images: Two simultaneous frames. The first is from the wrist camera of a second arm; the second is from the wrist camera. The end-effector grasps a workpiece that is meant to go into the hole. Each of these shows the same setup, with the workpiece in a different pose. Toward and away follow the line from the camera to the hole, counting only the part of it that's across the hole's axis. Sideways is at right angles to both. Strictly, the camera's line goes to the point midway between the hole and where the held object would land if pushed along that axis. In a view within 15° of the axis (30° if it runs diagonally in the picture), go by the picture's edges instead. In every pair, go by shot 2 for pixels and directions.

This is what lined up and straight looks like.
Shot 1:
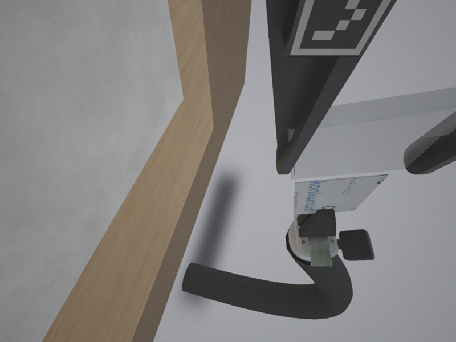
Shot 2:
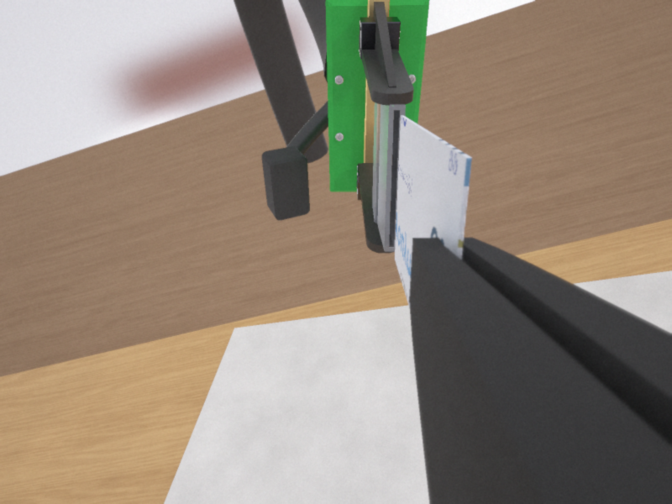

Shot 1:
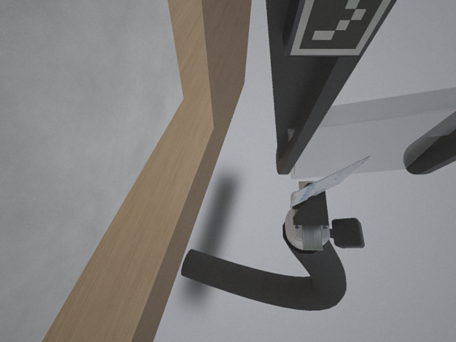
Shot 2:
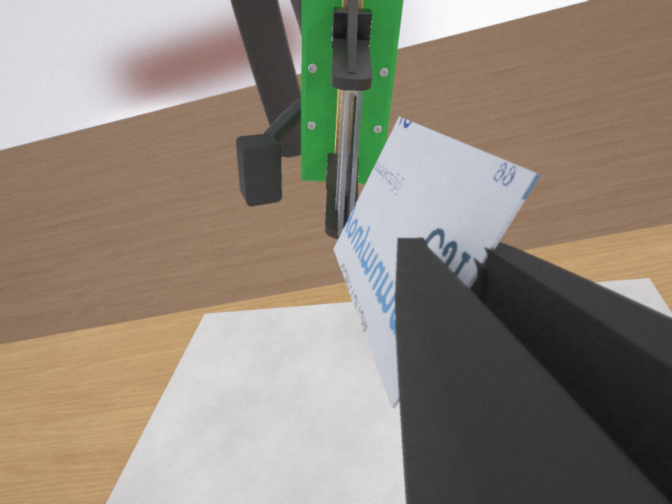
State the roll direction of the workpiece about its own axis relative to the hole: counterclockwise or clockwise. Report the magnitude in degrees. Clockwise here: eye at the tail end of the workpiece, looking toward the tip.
clockwise, 22 deg
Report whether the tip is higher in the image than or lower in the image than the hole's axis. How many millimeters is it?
lower, 2.9 mm
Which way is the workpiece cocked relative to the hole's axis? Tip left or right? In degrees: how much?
left, 9 deg
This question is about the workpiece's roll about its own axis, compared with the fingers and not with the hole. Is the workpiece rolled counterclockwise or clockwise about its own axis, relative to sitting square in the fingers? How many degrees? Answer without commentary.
clockwise, 26 deg
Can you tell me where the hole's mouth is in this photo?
[349, 167]

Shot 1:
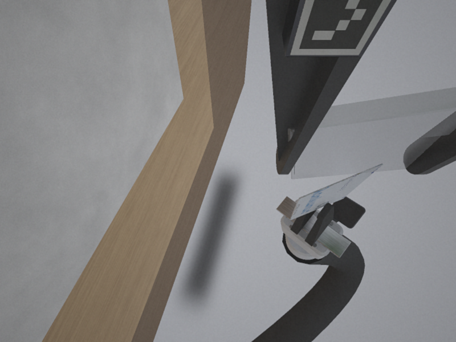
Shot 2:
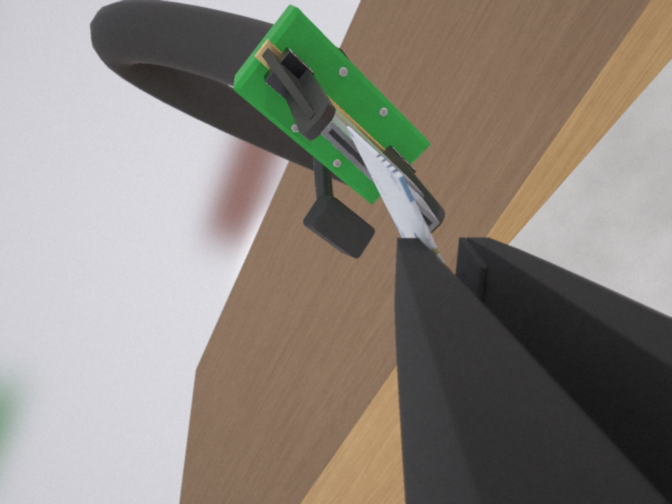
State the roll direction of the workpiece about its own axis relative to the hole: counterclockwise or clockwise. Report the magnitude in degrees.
clockwise, 20 deg
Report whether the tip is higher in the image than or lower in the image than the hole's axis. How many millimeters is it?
lower, 2.4 mm
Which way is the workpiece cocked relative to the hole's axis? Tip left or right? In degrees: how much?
left, 5 deg
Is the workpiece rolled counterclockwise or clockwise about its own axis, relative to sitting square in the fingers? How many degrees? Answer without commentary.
counterclockwise, 27 deg
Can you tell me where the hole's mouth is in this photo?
[382, 179]

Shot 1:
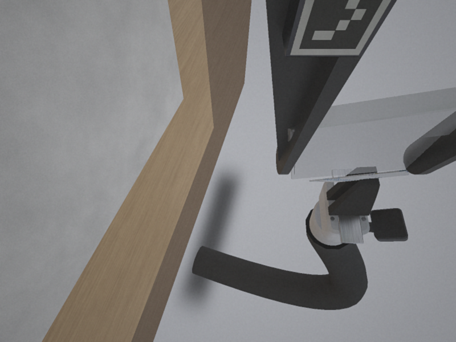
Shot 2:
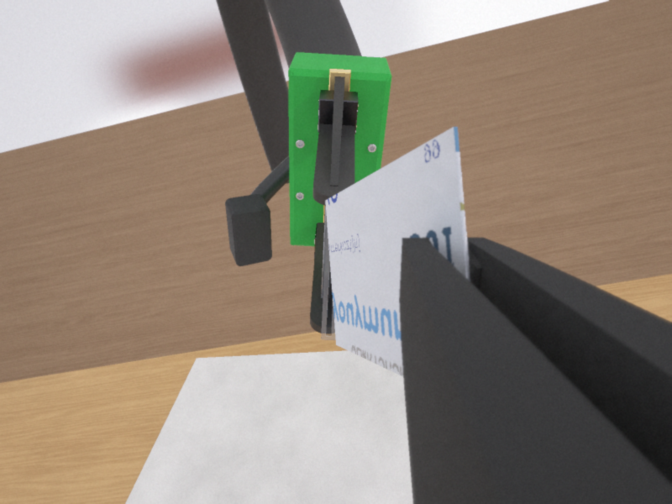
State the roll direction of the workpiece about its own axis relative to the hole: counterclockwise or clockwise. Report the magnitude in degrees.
counterclockwise, 4 deg
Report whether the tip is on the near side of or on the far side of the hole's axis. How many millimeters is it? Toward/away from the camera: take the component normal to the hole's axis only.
near side, 7.2 mm
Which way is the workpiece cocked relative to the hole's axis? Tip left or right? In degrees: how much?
left, 17 deg
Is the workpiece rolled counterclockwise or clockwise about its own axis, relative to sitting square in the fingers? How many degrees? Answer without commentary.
counterclockwise, 4 deg
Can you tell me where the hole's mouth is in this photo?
[331, 277]

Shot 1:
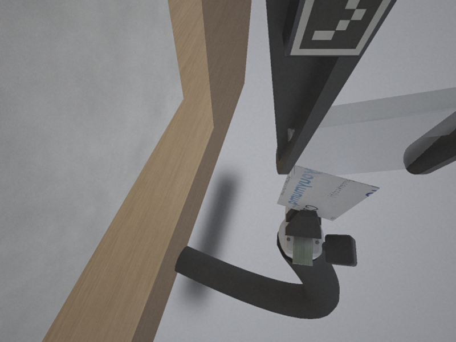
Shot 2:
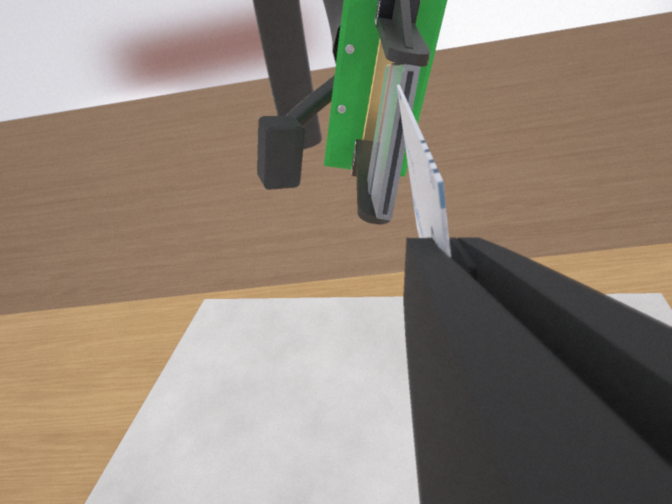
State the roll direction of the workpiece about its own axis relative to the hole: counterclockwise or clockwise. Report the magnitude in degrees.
counterclockwise, 20 deg
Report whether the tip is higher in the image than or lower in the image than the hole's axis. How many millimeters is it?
lower, 3.1 mm
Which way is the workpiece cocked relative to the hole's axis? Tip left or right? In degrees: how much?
right, 2 deg
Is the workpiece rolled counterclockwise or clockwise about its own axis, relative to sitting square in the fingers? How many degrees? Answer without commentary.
counterclockwise, 12 deg
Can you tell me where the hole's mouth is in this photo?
[397, 147]

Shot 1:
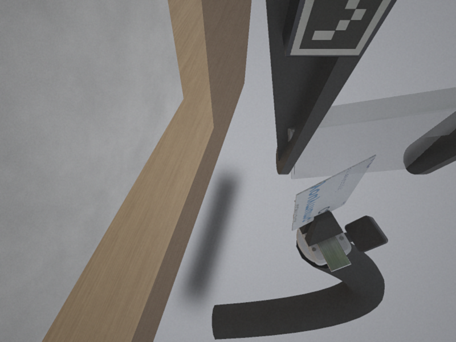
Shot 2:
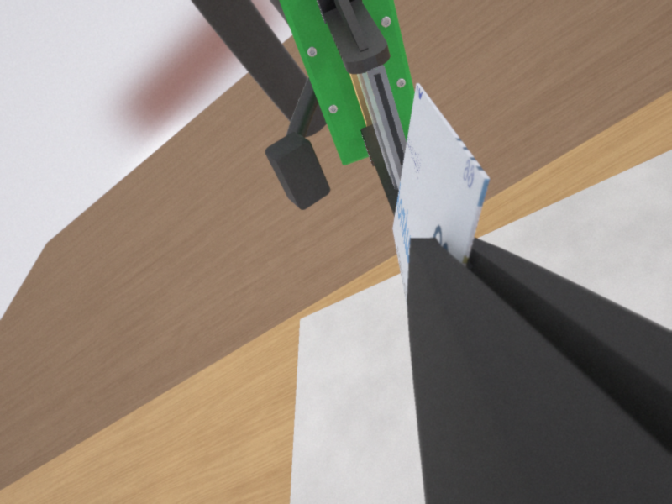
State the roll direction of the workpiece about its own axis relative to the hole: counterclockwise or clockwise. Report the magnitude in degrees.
clockwise, 25 deg
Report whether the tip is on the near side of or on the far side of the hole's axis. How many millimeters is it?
far side, 3.0 mm
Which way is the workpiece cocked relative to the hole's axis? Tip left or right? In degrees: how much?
right, 4 deg
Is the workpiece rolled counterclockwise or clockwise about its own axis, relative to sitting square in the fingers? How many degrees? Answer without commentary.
clockwise, 5 deg
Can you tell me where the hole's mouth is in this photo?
[399, 149]
